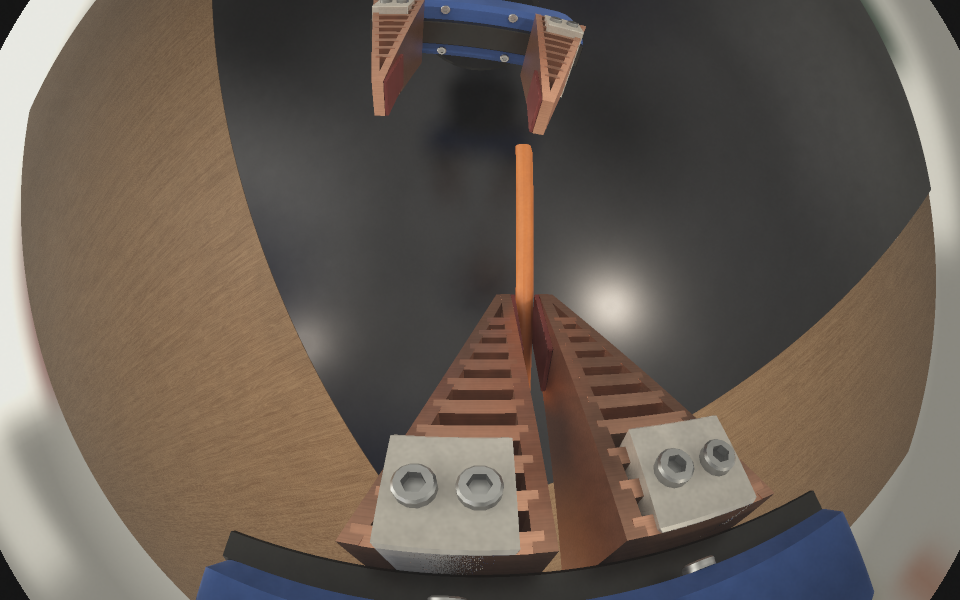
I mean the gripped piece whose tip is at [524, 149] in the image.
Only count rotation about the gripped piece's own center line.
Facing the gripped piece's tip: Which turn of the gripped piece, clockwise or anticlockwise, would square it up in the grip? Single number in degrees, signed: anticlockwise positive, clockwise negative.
14

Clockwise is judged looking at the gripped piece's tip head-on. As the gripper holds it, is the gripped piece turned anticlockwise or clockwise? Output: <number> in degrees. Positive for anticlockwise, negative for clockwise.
-14
